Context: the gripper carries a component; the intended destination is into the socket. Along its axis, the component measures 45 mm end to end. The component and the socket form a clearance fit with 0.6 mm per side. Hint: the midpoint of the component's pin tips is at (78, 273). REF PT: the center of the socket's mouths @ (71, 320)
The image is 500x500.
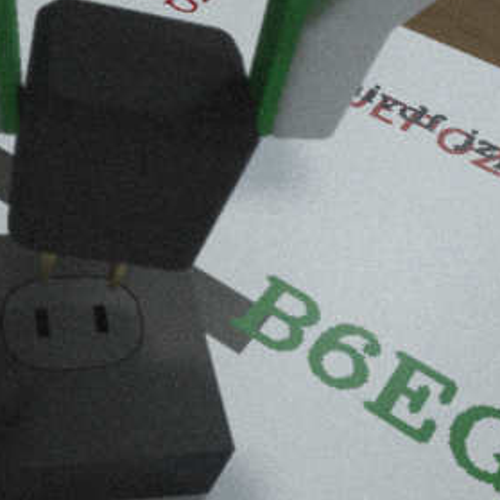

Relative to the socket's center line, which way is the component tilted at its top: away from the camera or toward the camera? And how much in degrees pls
2° away
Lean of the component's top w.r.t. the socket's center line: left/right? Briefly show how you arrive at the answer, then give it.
Tip at (78, 273)
30 mm back along its center line: (120, 146)
If it were straight, that would be at (89, 145)
The difference has a component of 31.7 px right
At about 6.69 px/mm, that's 31.7 / 6.69 = 4.7 mm
Its top leans asin(4.7 / 30) = 9° that way, so its tip points left
Answer: Right
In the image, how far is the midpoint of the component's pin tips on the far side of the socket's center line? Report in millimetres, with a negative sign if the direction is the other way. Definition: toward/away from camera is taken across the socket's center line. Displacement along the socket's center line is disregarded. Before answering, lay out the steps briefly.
Tip at (78, 273), socket at (71, 320)
Gap along the axis ≈ 20.1 mm
Pushed straight in, it lands at (73, 333)
Its miss has a component of 12.7 px toward the camera
Scale that way ≈ 3.85 px/mm
Offset = 12.7 / 3.85 = 3.3 mm
Answer: -3.3
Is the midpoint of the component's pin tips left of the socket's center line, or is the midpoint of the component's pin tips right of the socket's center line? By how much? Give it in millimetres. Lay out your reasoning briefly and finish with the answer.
Tip at (78, 273), socket at (71, 320)
Gap along the axis ≈ 20.1 mm
Pushed straight in, it lands at (73, 333)
Its miss has a component of 3.0 px right
Scale that way ≈ 4.68 px/mm
Offset = 3.0 / 4.68 = 0.6 mm
Answer: 0.6 mm right
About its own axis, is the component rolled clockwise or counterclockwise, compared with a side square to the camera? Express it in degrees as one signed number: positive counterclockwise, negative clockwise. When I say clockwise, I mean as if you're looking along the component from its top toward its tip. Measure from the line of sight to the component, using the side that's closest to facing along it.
14
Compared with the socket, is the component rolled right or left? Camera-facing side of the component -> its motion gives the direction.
Left
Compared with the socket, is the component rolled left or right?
Left
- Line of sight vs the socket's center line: 35°
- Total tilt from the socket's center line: 9°
